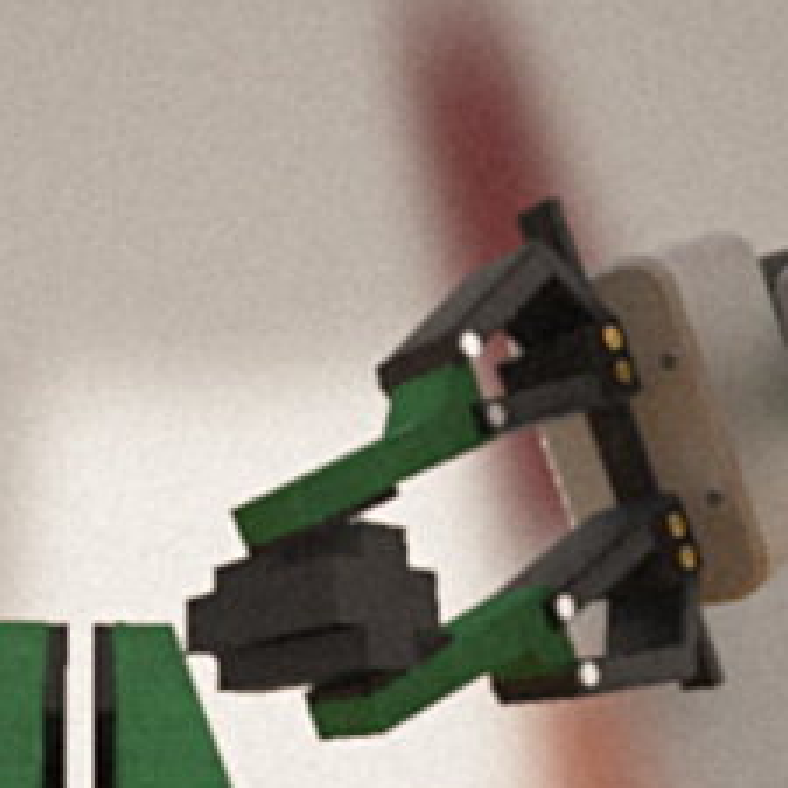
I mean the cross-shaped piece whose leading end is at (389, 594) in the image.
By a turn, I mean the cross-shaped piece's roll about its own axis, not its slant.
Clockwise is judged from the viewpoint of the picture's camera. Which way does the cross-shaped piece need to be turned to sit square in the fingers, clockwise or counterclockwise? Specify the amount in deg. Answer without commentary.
24.9 degrees counterclockwise

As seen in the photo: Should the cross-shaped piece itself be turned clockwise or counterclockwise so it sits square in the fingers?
Counterclockwise

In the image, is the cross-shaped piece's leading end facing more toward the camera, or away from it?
Toward

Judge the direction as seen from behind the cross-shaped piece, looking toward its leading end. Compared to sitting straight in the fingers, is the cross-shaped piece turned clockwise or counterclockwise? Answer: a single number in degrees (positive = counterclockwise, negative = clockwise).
24.9

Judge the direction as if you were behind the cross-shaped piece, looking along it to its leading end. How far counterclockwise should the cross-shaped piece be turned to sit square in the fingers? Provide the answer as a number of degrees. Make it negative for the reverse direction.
-24.9
